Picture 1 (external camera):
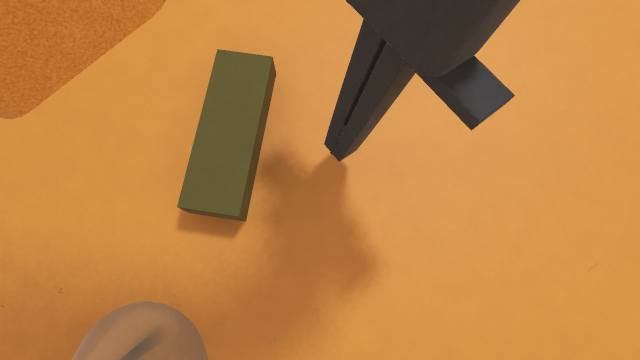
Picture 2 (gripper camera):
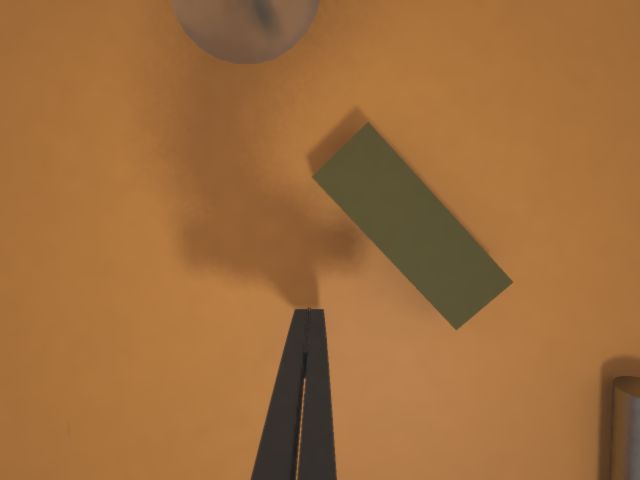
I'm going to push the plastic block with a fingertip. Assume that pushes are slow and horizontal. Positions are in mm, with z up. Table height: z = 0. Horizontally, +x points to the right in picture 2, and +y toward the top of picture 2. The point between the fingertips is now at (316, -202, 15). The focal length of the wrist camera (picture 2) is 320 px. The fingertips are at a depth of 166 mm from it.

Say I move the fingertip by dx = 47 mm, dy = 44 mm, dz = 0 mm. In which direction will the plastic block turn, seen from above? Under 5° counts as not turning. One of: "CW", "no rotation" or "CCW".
no rotation

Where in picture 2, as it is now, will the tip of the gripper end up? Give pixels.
(403, 234)

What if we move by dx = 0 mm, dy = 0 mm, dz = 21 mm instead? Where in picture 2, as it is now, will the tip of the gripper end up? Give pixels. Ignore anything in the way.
(307, 336)

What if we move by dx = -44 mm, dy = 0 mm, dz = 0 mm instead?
(226, 318)

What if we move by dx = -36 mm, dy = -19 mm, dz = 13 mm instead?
(235, 365)

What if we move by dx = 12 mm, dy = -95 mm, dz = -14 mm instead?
(332, 461)

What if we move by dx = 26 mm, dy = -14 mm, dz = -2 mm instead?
(358, 342)
